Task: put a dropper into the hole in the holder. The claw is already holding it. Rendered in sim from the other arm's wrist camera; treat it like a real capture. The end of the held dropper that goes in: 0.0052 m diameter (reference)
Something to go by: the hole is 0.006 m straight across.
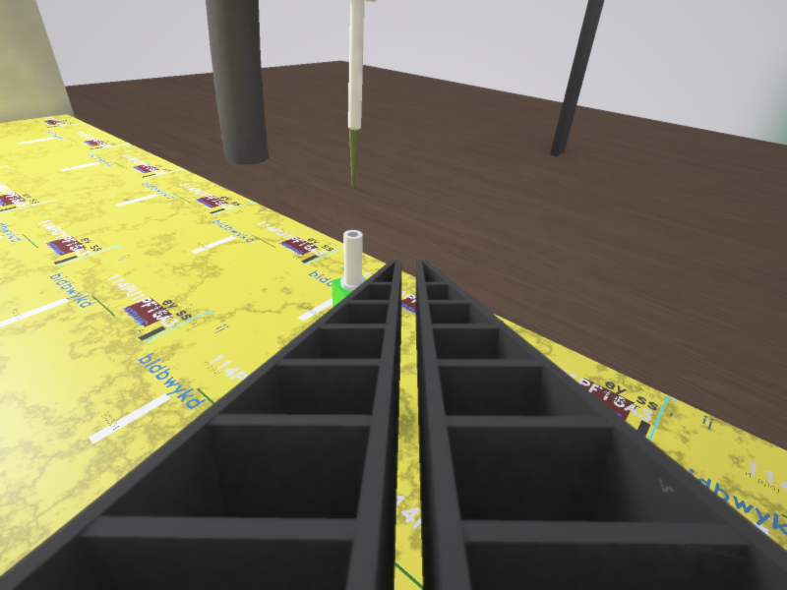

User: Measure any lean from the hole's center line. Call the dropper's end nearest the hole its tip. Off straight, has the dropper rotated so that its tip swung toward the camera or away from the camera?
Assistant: Toward the camera
